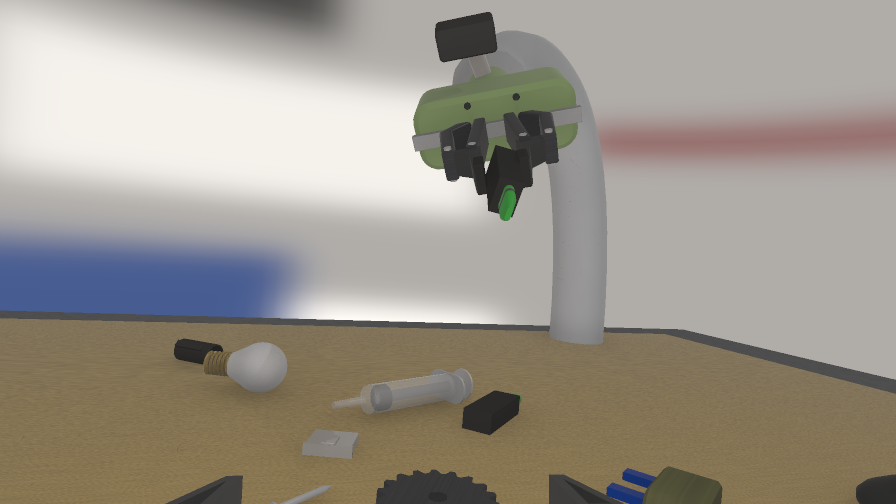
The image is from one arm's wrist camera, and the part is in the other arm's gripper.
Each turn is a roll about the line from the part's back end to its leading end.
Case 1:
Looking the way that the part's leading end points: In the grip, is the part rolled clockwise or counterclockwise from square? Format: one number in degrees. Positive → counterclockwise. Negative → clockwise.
27
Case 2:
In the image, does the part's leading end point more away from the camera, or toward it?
toward
